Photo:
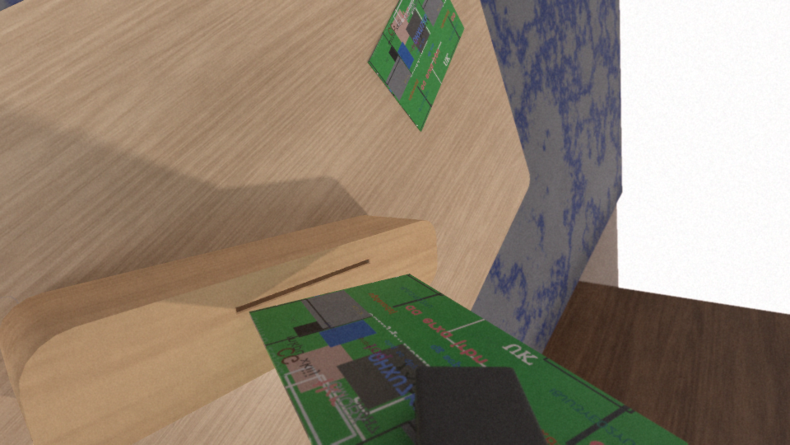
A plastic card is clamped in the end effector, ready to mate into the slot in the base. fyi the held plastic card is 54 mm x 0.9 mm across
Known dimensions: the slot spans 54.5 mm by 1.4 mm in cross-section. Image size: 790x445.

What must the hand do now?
Swing the plastic card's tail end 14° toward the top of the picture and 14° further from the camera, pivoting on its leading end. Move the plastic card 1.0 mm toward the top of the picture and 0.9 mm nearer to the camera. Then slide it straight in.

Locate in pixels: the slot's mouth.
(313, 281)

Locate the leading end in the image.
(337, 291)

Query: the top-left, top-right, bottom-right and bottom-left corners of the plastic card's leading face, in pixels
(253, 310), (405, 274), (405, 276), (254, 313)

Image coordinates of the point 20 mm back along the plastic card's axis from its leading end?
(366, 318)

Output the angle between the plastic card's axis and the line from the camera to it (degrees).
32

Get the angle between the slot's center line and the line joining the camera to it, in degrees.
40

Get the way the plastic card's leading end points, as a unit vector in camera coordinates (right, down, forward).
[-0.51, -0.23, 0.83]

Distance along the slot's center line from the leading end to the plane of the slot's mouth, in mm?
11.5 mm

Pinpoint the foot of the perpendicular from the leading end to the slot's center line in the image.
(336, 288)

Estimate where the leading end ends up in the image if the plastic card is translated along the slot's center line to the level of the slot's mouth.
(314, 285)
